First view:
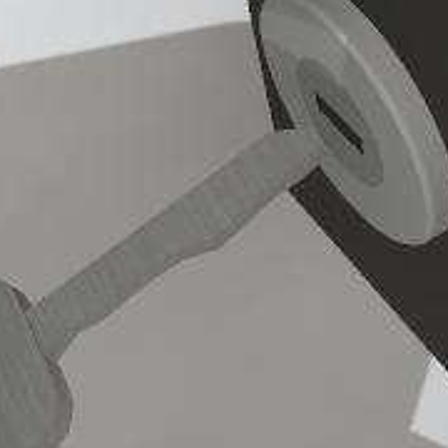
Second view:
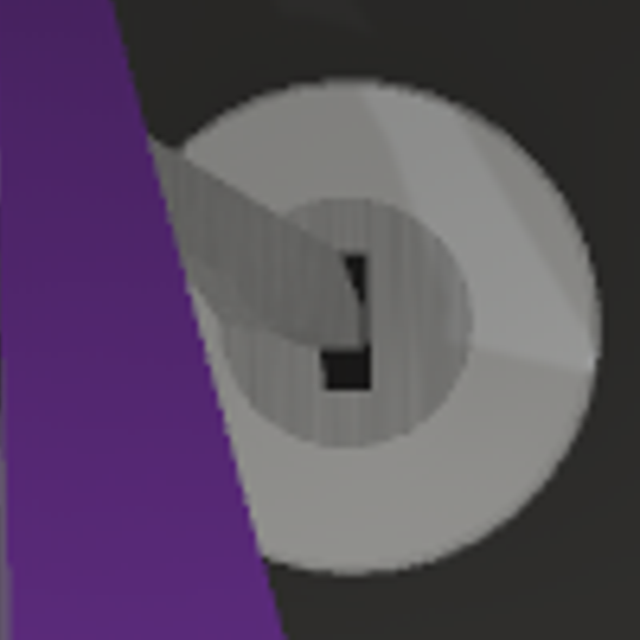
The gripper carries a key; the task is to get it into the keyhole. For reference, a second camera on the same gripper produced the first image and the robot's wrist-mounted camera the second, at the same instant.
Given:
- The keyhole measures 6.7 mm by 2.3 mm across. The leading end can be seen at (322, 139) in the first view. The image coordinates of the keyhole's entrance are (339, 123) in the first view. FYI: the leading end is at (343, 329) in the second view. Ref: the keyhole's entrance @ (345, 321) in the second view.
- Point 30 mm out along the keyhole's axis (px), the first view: (26, 318)
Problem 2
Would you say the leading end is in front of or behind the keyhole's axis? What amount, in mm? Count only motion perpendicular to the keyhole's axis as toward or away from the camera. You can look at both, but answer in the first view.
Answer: In front, 0.4 mm
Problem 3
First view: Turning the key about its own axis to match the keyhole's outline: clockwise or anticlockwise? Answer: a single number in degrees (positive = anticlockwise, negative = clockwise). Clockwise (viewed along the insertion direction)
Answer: 0.0
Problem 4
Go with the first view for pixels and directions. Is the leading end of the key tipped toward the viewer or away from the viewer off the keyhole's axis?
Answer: Toward
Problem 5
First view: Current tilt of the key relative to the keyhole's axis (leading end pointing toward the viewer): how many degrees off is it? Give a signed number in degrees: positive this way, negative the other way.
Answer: 18.2
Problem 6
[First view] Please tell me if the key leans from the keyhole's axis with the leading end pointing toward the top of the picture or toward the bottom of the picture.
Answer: Up
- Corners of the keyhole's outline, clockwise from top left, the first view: (314, 89), (362, 139), (364, 156), (317, 107)
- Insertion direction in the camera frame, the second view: [0.24, 0.18, 0.95]
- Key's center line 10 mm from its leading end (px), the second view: (256, 281)
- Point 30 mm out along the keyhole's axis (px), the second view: (267, 241)
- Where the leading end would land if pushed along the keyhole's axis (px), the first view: (343, 126)
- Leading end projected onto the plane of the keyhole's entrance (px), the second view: (347, 334)
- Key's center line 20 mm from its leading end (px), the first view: (124, 281)
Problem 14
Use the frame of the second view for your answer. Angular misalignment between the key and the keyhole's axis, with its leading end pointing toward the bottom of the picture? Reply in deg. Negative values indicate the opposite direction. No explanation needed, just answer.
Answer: 7.4
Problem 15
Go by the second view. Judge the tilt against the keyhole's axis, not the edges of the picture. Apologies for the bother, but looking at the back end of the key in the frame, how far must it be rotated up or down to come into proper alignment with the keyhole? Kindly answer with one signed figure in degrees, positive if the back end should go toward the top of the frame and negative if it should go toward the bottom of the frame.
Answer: -7.4°
